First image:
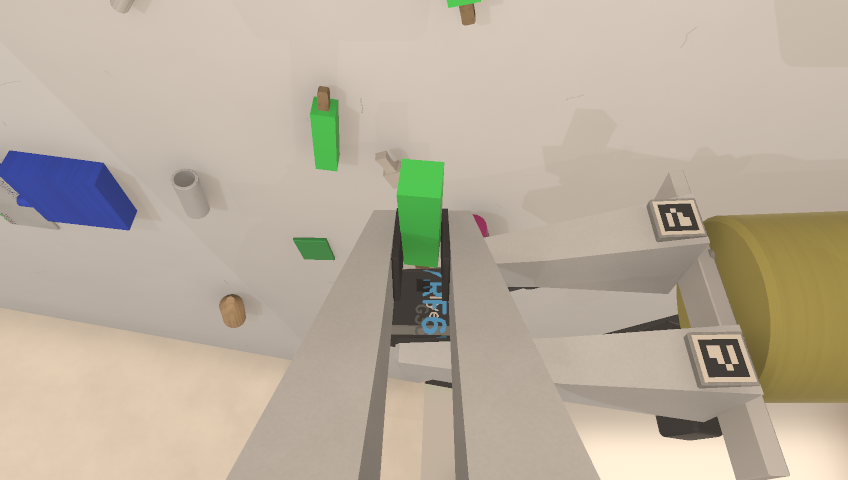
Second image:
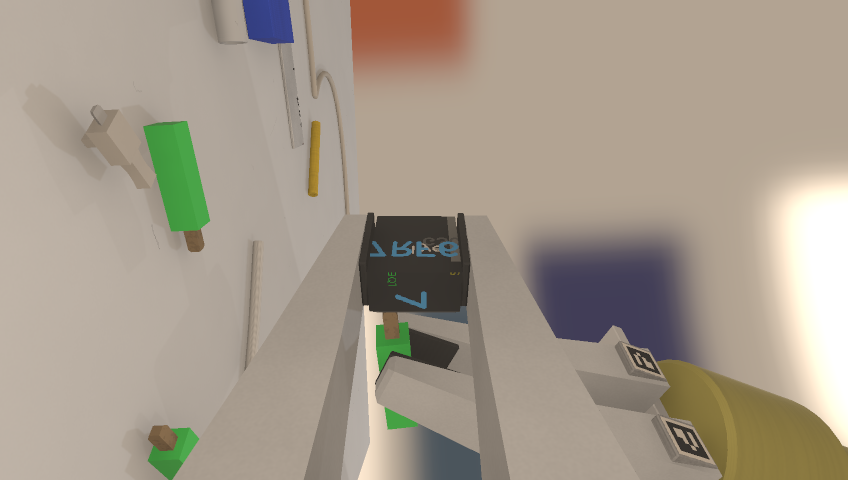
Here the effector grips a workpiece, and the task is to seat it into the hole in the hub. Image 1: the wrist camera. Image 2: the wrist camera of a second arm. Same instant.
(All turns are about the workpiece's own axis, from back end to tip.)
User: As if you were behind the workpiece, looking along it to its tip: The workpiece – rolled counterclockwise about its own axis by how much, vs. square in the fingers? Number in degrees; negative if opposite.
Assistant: -6
